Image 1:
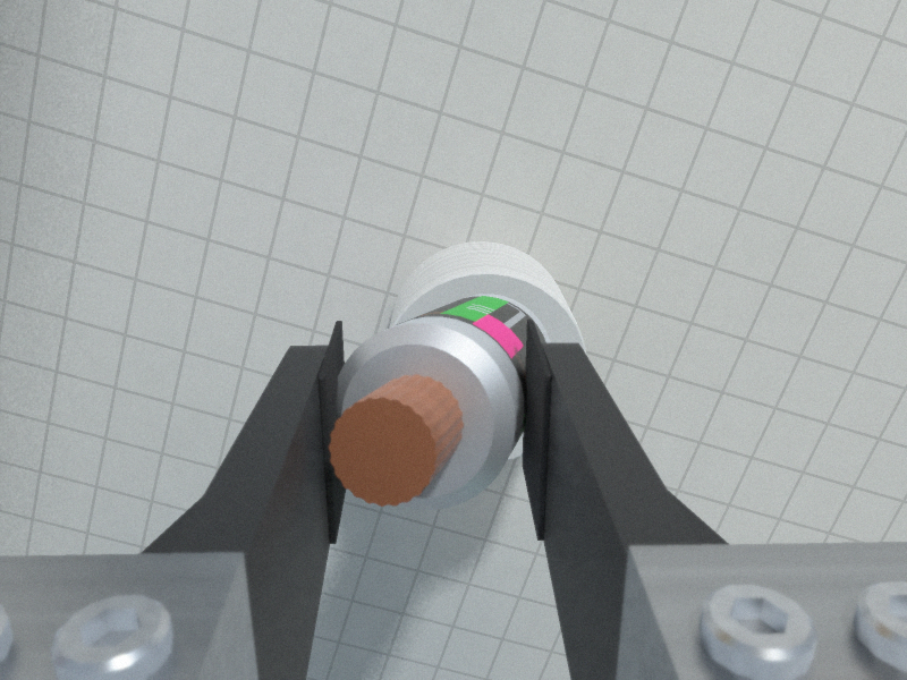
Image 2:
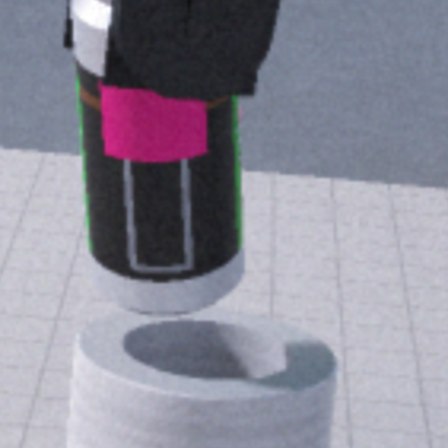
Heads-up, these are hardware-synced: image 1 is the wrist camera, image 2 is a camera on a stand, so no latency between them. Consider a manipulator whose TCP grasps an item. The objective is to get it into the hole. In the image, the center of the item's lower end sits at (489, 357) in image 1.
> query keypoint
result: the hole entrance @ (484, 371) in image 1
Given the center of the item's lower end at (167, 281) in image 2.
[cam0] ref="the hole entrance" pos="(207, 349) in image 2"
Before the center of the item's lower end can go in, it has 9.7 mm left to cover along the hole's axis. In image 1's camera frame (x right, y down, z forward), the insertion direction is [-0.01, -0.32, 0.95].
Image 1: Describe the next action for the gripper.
Tilt the item's back end 11 degrees to the right and 12 degrees further from the camera, pivoting on its leading end. Shift the item 1 mm to the left and 6 mm further from the camera. Then push it straight in.
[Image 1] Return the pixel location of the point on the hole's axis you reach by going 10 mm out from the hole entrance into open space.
(487, 393)
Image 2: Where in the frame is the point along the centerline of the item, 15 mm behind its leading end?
(162, 186)
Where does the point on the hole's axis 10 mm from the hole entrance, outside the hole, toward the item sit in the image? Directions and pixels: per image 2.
(213, 279)
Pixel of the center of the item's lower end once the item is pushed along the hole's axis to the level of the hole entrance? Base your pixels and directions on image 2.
(162, 348)
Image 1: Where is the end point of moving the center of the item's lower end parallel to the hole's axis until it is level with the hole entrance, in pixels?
(486, 338)
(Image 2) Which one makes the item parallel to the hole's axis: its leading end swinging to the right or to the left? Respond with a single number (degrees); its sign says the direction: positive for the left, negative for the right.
6
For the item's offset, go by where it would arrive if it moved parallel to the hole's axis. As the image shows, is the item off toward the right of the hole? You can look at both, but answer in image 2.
No
